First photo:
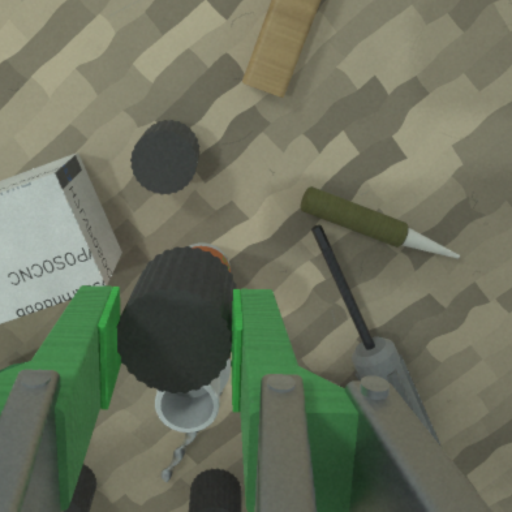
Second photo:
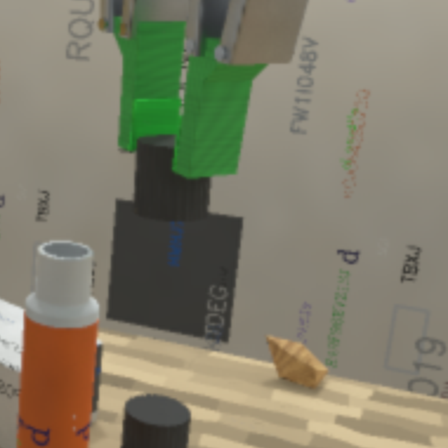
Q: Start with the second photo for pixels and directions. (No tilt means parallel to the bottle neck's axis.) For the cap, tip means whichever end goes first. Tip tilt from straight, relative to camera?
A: 3° toward the camera.
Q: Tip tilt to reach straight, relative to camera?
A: 3° away from the camera.
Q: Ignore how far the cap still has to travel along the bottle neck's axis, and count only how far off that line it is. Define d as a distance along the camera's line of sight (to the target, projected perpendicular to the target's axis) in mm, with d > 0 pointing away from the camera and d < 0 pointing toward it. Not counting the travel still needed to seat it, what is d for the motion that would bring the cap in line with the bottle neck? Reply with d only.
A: -22
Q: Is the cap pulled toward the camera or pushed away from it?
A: pushed
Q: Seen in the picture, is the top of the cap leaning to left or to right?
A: left
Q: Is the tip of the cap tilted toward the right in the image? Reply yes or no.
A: yes
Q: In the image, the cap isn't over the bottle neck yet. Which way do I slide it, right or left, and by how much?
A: Left, 35 mm
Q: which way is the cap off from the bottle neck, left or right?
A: right
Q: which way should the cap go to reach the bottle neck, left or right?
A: left
